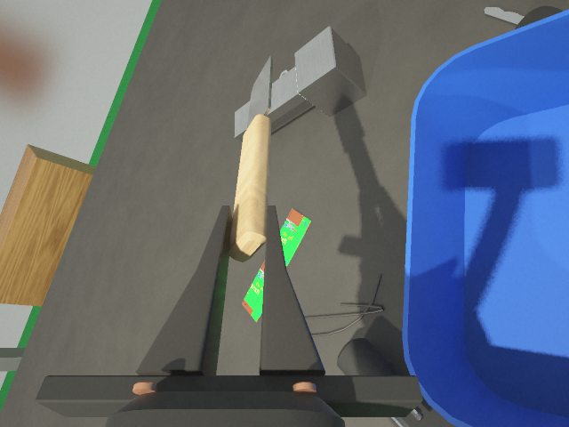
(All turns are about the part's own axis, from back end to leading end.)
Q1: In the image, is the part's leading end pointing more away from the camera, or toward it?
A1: Away
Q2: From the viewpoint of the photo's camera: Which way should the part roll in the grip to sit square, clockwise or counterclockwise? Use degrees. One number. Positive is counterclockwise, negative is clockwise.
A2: 31
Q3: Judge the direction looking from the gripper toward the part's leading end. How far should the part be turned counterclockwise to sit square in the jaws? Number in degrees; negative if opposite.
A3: 31
